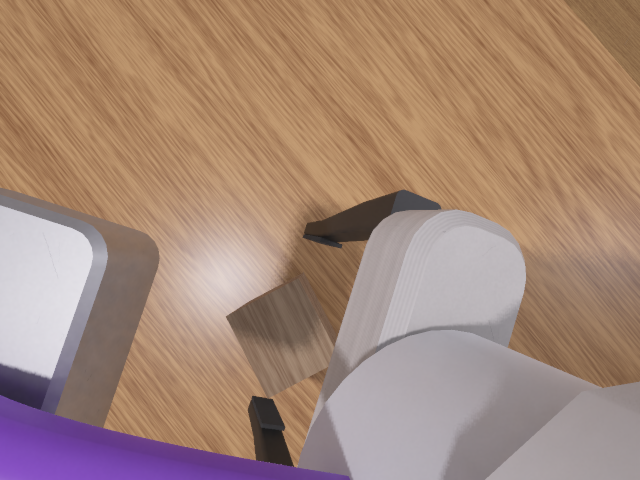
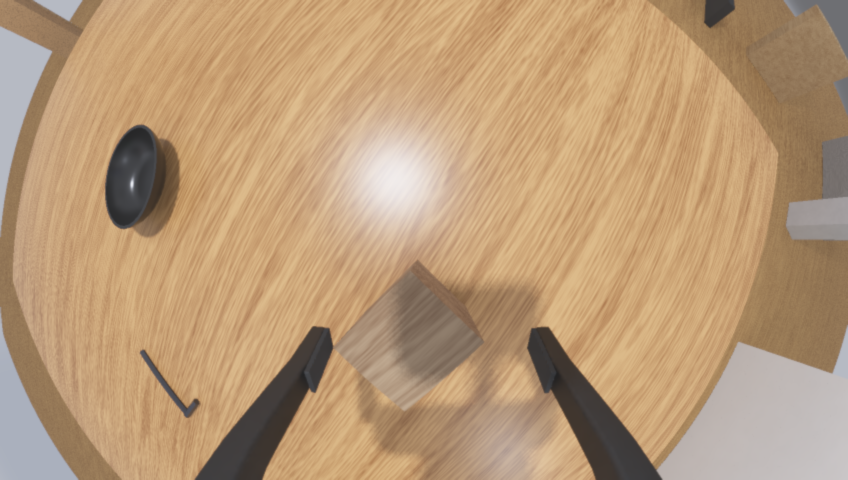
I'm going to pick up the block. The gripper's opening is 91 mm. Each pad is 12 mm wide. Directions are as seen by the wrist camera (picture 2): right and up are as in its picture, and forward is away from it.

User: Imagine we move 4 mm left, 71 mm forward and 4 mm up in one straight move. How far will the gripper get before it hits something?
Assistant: About 64 mm

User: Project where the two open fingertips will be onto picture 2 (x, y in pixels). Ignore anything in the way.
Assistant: (355, 299) and (488, 300)

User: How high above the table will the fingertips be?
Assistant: -6 mm
